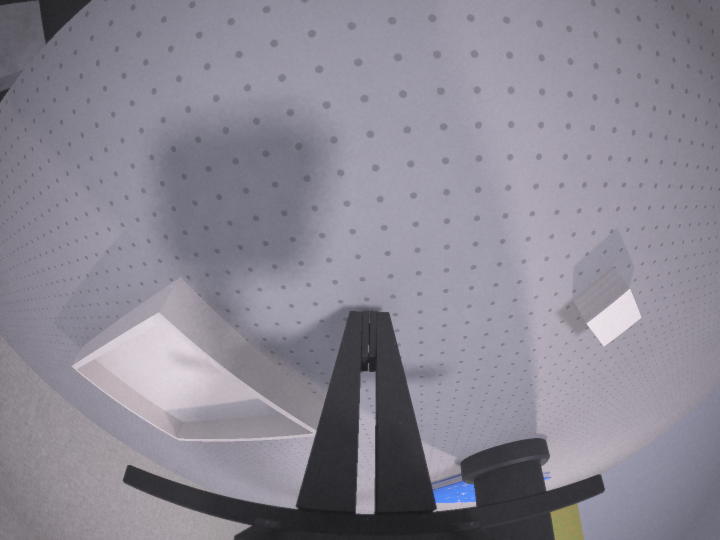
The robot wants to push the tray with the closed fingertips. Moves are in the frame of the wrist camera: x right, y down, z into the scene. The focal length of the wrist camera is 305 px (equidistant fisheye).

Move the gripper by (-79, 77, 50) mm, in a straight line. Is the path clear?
No

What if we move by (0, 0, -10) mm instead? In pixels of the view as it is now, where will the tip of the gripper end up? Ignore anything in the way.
(370, 324)

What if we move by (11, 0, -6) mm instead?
(402, 322)

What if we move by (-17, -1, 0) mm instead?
(319, 316)

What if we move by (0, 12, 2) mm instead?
(368, 349)

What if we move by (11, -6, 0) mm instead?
(399, 302)
